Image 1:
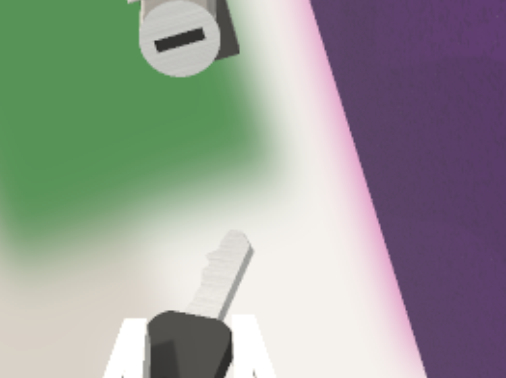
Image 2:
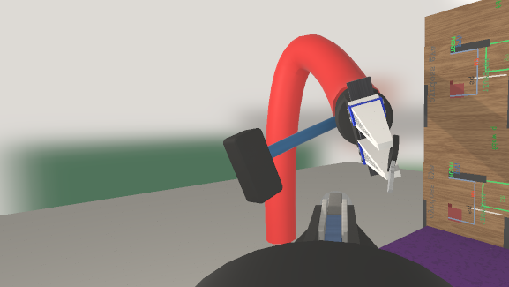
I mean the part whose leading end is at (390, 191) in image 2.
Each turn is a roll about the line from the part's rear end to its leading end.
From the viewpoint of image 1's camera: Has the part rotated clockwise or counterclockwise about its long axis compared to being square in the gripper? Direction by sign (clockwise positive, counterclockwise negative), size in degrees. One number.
-25.8
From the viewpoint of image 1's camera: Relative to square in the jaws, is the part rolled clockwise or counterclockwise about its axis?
Counterclockwise
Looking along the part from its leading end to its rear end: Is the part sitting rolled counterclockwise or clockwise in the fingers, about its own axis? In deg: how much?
25.8° clockwise
